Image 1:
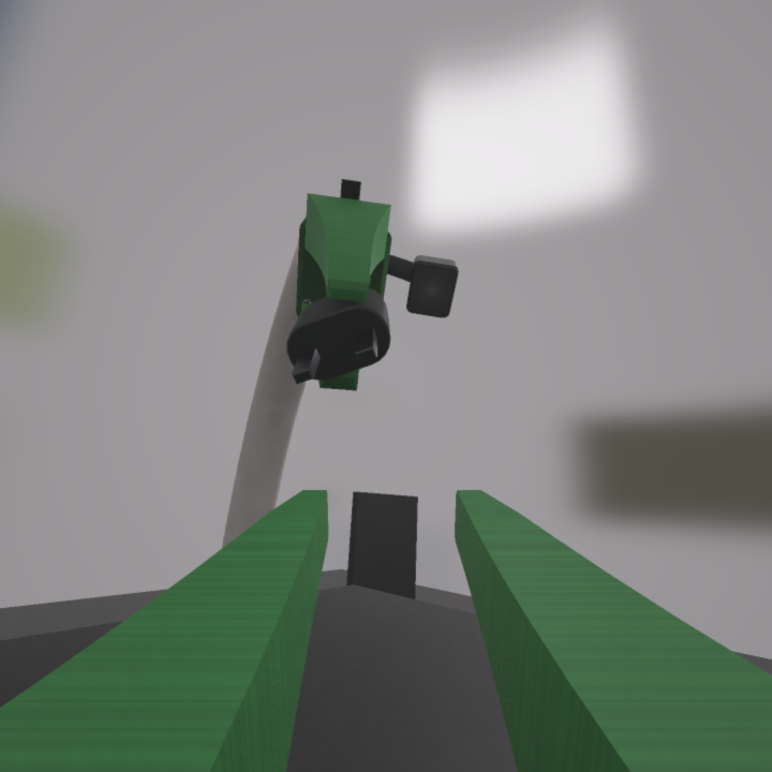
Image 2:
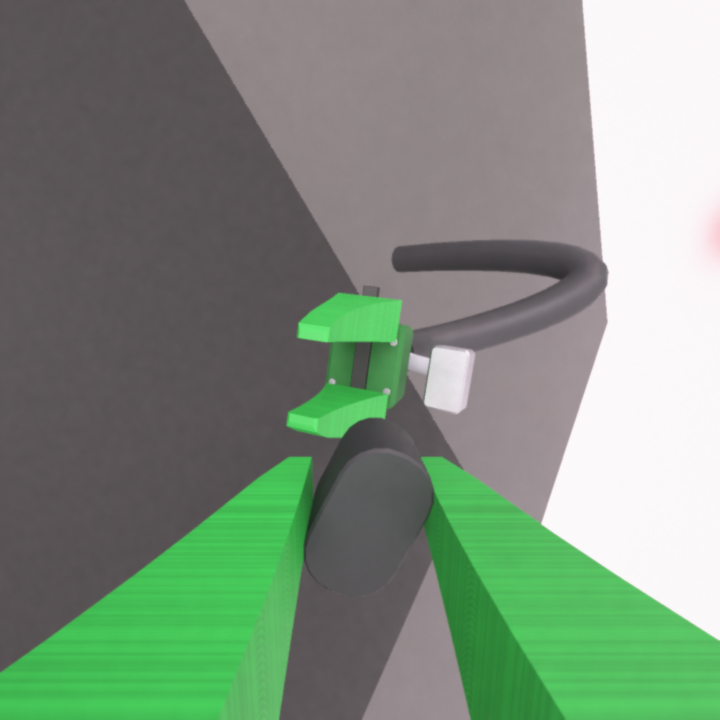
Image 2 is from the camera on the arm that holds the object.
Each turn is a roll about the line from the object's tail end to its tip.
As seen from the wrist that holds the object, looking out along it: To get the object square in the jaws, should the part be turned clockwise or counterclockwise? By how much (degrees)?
counterclockwise, 27 degrees

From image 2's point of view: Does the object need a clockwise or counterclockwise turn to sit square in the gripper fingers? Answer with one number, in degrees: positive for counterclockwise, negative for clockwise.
27

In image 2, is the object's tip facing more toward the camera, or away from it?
away

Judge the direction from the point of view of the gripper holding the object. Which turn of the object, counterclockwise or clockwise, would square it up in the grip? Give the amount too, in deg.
counterclockwise, 27 degrees
